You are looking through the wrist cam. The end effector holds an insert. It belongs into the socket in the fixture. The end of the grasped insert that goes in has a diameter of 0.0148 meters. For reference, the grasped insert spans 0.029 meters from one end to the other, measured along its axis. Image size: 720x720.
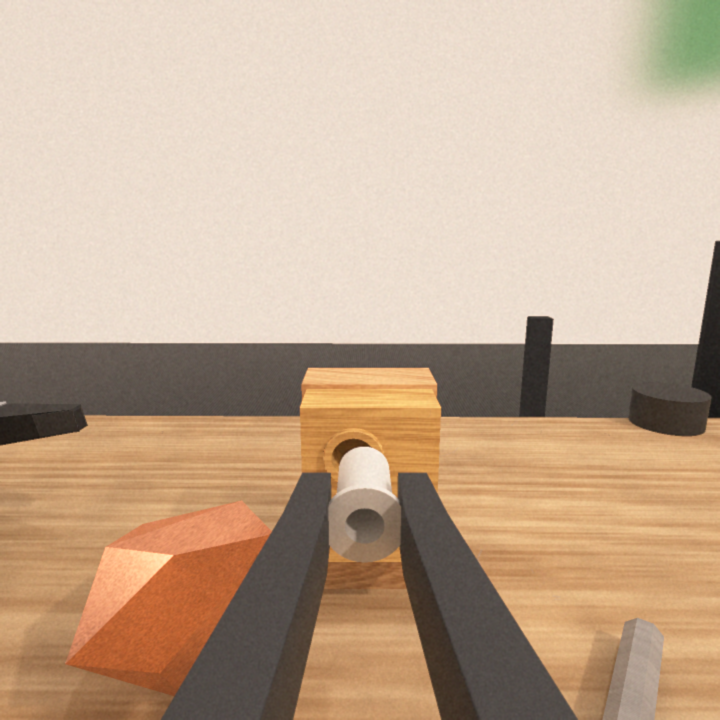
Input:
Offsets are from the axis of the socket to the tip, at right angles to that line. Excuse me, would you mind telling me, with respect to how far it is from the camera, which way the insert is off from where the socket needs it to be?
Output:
Too near the camera
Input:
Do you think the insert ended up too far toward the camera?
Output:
Yes
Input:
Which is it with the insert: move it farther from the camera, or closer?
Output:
Move it farther from the camera, 8.8 mm.
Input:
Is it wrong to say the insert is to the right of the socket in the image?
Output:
No
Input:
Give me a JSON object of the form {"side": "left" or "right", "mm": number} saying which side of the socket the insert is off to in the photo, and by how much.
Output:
{"side": "right", "mm": 3.4}
